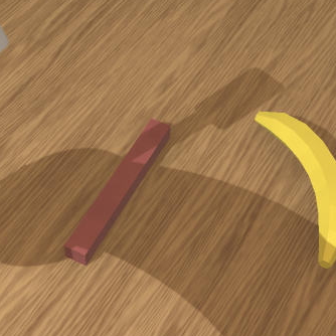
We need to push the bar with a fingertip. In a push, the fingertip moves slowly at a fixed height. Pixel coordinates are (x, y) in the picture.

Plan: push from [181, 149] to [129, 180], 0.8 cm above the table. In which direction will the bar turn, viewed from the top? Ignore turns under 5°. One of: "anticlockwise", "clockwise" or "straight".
anticlockwise
